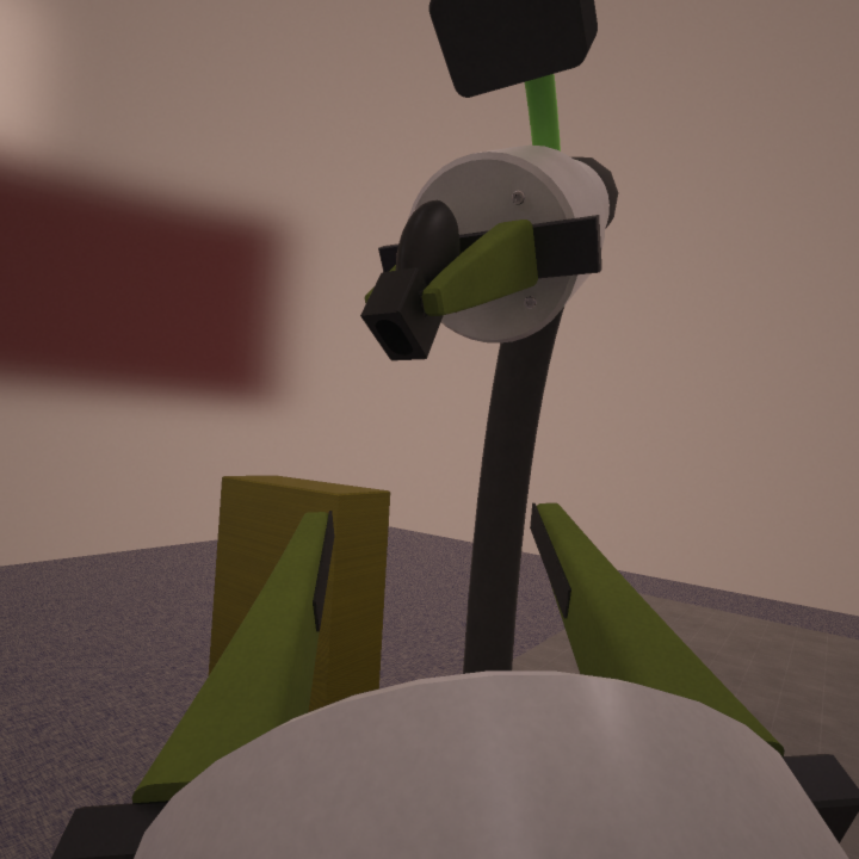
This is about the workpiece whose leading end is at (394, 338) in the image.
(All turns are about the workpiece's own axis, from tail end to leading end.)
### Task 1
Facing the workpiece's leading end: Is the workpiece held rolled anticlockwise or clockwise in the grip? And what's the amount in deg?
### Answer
1° anticlockwise
